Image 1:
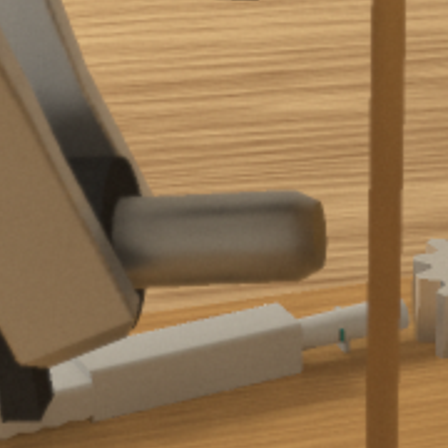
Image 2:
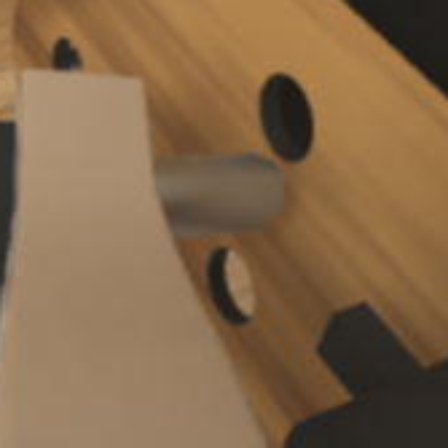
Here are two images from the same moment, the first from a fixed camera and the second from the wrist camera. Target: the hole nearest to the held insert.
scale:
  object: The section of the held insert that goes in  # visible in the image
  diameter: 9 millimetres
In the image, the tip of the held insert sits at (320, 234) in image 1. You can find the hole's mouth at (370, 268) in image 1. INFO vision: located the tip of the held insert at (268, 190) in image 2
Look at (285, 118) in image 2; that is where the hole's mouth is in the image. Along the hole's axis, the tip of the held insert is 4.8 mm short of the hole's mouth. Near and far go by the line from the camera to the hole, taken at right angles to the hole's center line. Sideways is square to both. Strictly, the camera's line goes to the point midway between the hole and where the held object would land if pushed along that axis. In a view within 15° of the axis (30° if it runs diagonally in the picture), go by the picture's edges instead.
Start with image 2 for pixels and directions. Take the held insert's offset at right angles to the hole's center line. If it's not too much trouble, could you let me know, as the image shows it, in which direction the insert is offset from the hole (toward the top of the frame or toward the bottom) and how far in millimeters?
Toward the bottom of the frame, 7.4 mm
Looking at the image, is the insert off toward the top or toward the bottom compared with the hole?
It's off toward the bottom of the image.
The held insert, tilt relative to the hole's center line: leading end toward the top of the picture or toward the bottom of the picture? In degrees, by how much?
10 degrees down
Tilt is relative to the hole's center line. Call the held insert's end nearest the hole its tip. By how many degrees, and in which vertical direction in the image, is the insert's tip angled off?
10° down
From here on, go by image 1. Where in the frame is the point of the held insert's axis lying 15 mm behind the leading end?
(168, 241)
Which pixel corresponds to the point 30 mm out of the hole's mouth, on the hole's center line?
(66, 263)
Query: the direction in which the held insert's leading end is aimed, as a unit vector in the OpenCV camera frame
[0.99, -0.04, -0.15]
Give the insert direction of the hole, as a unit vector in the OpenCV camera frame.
[1.00, 0.02, 0.02]
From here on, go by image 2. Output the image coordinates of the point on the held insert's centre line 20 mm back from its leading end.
(105, 200)
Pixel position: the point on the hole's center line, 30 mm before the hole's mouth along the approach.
(47, 177)
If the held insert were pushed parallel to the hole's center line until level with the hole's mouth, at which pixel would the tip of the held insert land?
(303, 179)
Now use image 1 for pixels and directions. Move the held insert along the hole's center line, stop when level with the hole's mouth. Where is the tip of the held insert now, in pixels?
(370, 235)
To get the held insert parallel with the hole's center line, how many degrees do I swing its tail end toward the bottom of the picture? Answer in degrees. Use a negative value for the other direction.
-3
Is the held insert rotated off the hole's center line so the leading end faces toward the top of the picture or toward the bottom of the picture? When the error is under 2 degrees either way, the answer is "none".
Up
